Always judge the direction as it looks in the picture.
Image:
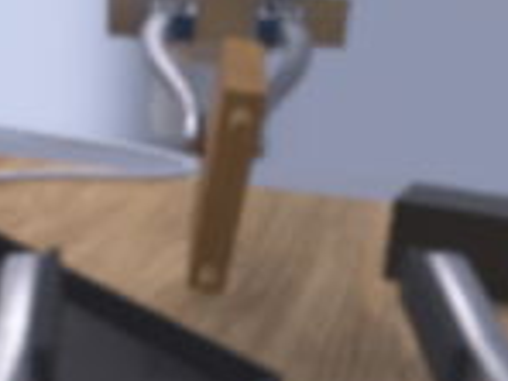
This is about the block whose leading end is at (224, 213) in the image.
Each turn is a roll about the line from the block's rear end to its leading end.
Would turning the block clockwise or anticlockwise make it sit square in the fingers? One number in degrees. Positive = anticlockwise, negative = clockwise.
6
